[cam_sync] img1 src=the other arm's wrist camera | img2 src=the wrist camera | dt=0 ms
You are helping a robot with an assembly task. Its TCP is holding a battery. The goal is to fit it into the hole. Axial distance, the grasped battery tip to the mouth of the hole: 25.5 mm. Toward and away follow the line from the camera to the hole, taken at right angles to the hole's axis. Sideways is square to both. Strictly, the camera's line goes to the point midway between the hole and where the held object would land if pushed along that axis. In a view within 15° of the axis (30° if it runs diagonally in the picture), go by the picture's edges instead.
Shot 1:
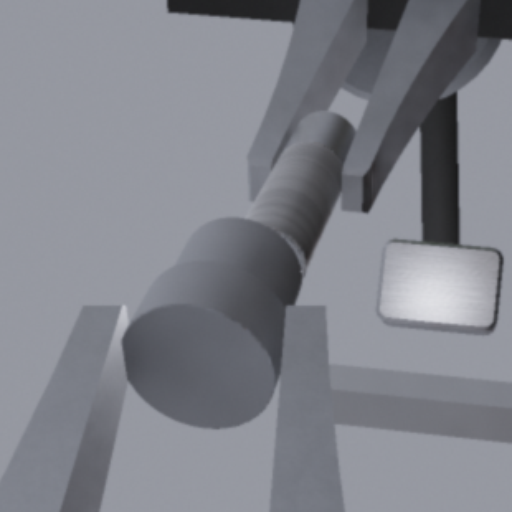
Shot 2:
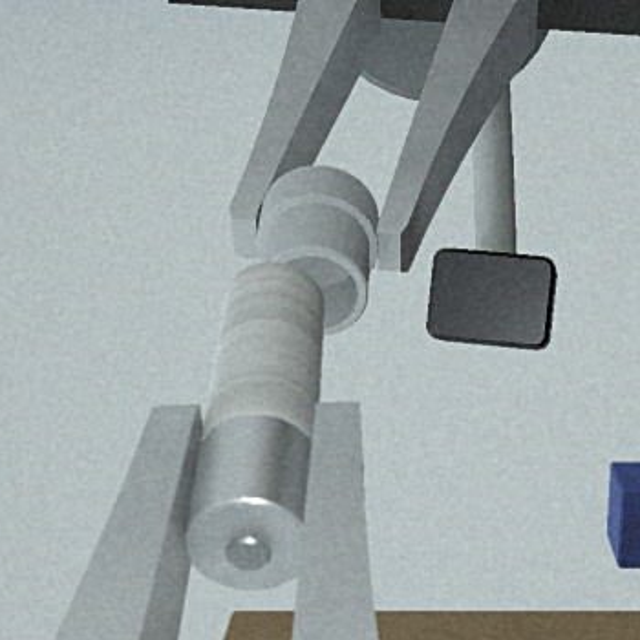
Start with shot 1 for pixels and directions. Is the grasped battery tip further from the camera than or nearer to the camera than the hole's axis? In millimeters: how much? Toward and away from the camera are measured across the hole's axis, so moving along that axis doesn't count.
16 mm further

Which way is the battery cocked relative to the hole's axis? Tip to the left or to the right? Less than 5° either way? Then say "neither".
neither

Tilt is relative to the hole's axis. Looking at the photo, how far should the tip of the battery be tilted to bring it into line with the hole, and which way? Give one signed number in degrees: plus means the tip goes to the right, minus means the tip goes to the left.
2°

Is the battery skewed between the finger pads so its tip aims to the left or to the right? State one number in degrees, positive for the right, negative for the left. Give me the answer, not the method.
-1

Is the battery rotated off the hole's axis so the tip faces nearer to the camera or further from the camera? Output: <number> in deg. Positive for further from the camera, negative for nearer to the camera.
-1
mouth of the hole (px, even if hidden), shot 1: x=243, y=268
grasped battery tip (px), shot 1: x=267, y=262
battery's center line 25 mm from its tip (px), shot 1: x=299, y=196
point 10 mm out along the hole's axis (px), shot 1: x=259, y=233
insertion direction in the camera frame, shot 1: [-0.18, 0.61, -0.77]
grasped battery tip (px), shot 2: x=274, y=303
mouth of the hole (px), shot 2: x=313, y=293
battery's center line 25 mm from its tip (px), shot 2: x=263, y=410
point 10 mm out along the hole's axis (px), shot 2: x=310, y=329
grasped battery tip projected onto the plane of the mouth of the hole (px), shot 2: x=286, y=210
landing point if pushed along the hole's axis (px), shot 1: x=229, y=349
